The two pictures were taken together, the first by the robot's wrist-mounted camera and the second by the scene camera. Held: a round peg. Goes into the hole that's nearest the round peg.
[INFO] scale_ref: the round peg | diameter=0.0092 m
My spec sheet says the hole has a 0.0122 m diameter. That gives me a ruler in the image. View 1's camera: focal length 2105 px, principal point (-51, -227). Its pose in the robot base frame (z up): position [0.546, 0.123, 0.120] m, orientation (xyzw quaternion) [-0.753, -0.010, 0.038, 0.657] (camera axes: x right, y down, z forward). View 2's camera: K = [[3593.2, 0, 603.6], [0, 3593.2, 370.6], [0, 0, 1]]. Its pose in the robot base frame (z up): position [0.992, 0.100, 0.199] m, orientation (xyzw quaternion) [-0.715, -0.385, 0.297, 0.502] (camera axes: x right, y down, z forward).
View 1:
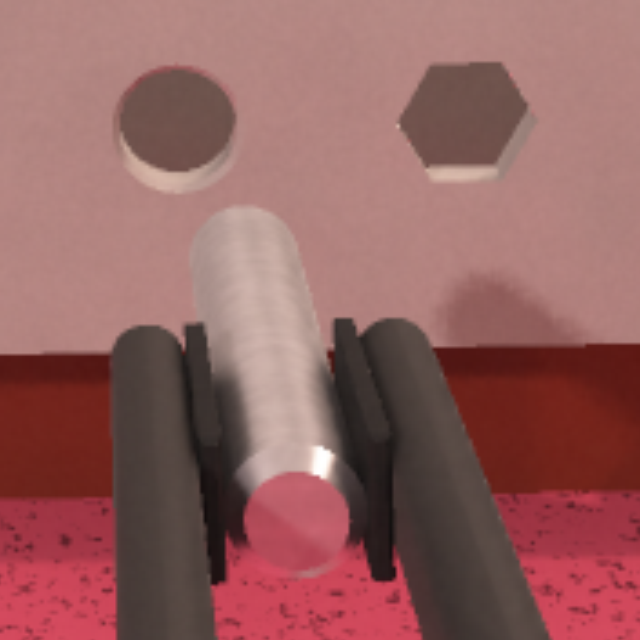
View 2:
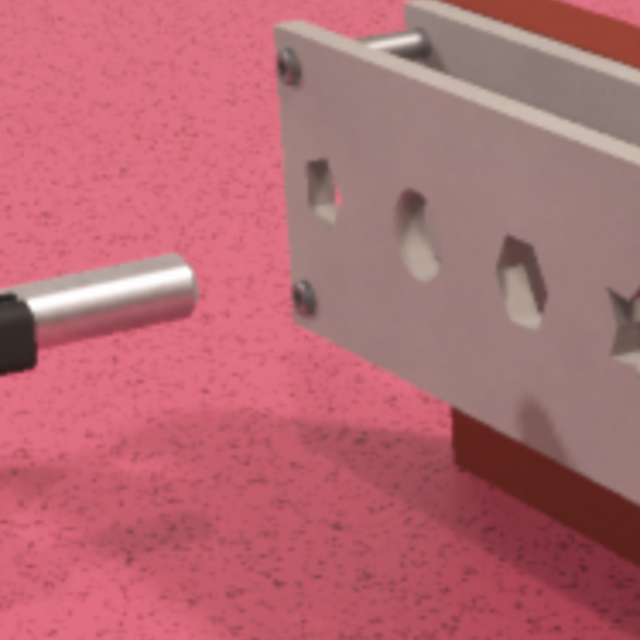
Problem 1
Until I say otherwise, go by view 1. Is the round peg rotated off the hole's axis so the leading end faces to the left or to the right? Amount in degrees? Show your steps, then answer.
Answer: Leading end at (242, 253)
30 mm back along its center line: (274, 408)
If it were straight, that would be at (273, 407)
The difference has a component of 0.2 px to the right
At about 14.17 px/mm, that's 0.2 / 14.17 = 0.0 mm
Its tail end leans asin(0.0 / 30) = 0° that way
So: 0°

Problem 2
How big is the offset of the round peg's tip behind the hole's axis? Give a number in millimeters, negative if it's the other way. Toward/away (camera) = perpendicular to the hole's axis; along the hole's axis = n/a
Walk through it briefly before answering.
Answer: View 1: leading end at (242, 253), hole at (178, 129)
View 2: leading end at (188, 284), hole at (417, 235)
Let g be the gap along the axis, d the offset away from view 1's camera, and s the offset to the right in view 1
s ≈ 4.0 mm
In view 1 it looks 10.9 mm out along the axis: 0.3 g + 0.95 d - 0.03 s = 10.9
In view 2 it looks 32.3 mm out along the axis: 0.89 g + 0.08 d - 0.45 s = 32.3
Solving: g = 38.4 mm, d = -0.5 mm
So: -0.5

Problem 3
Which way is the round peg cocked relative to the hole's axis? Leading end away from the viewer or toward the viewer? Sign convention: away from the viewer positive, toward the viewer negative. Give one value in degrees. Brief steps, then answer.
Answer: If it were straight, the round peg would be seen about 21° from end-on
It's seen about 21° from end-on
Its tail end leans 21 - 21 = 0°
So: 0

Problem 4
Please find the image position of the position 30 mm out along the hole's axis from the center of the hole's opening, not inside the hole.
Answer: (192, 232)

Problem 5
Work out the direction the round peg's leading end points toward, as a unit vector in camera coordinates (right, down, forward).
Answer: [0.06, -0.14, 0.99]

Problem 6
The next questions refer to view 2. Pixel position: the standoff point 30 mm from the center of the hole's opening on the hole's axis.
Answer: (230, 274)

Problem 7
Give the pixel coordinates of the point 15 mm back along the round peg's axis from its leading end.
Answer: (88, 305)

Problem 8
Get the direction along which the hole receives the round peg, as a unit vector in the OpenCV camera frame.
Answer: [0.85, -0.20, 0.49]

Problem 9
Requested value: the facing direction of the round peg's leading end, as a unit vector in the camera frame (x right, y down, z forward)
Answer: [0.85, -0.20, 0.49]

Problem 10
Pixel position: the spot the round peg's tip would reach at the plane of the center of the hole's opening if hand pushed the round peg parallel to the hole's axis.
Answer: (430, 234)

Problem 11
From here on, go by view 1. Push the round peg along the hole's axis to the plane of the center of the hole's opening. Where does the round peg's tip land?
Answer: (215, 118)
